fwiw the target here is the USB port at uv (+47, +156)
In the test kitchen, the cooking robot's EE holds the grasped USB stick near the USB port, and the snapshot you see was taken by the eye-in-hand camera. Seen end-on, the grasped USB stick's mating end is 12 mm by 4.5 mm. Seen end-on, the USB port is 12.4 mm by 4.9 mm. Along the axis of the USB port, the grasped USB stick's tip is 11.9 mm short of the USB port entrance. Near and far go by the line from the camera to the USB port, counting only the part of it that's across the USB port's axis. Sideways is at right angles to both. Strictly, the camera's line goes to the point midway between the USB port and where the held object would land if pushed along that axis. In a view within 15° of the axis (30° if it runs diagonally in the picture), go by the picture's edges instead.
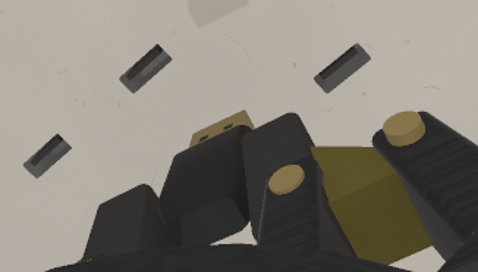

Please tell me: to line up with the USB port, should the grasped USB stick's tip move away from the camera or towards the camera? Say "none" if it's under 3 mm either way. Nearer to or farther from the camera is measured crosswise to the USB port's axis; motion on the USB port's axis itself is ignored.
Away
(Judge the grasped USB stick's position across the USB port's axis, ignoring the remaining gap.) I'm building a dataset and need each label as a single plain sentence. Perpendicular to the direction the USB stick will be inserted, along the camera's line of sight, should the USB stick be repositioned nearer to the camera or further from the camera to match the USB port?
It should be repositioned further from the camera.
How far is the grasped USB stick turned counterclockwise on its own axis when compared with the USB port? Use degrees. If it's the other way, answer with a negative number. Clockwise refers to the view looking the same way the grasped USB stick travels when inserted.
-14
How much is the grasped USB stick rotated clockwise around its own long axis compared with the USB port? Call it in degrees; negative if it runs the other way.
14
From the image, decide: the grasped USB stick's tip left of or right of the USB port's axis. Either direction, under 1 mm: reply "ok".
Right
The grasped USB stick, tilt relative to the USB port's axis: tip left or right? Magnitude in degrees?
1° right
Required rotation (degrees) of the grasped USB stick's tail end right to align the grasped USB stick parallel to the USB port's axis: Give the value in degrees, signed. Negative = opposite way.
1
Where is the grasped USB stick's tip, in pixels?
[223, 130]
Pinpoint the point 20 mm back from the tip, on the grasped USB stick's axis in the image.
[214, 179]
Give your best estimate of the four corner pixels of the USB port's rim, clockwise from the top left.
[22, 164], [57, 133], [72, 147], [36, 179]
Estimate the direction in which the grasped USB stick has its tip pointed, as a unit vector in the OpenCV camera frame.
[0.08, -0.21, 0.97]
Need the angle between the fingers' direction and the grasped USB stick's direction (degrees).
8
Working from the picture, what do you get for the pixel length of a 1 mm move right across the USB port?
4.3
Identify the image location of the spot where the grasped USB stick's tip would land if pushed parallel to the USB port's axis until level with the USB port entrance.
[227, 107]
